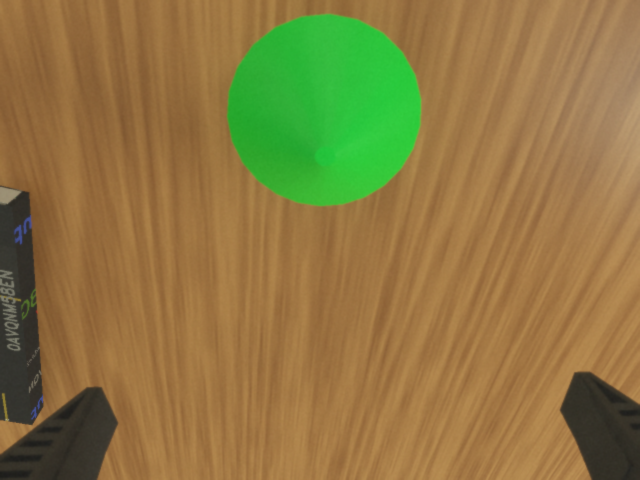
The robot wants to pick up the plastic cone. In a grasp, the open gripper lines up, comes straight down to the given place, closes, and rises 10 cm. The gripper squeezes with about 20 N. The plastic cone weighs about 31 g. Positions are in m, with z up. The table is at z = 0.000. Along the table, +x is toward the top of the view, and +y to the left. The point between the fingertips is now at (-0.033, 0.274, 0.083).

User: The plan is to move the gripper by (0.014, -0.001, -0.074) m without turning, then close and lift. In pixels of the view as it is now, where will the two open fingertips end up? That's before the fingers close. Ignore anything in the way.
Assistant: (186, 193) and (481, 181)

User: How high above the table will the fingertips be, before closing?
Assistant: 0.009 m

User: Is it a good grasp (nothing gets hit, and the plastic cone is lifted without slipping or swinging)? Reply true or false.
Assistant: false

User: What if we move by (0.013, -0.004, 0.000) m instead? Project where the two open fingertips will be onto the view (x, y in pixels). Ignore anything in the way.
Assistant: (112, 363) and (605, 347)

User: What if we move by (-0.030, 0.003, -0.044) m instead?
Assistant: (175, 350) and (472, 340)

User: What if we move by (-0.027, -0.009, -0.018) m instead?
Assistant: (189, 413) and (540, 402)
